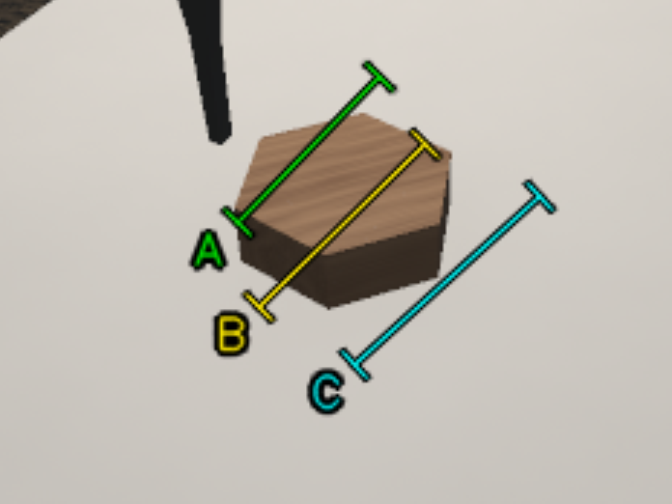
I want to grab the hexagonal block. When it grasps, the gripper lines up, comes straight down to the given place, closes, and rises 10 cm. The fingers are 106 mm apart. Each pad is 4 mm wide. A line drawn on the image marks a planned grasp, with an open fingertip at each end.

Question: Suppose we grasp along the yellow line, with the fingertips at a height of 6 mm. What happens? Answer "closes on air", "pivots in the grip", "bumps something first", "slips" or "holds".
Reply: holds
